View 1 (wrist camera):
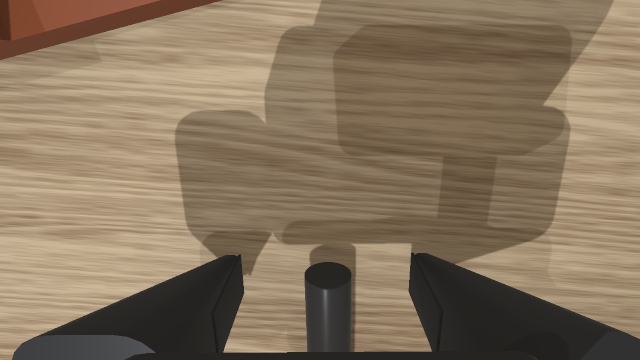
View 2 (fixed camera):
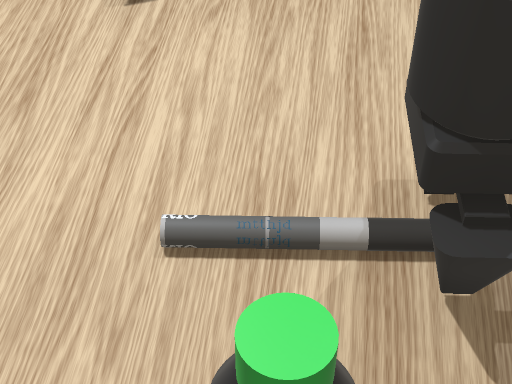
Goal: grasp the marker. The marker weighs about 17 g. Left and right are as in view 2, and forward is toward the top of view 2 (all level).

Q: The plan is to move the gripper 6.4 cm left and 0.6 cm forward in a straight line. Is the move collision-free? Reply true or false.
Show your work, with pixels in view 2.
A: Path of the gripper's tip: (446, 236) to (314, 227)
Height above the table: 0.6 cm to 0.6 cm
Nothing is in the way.
Answer: true
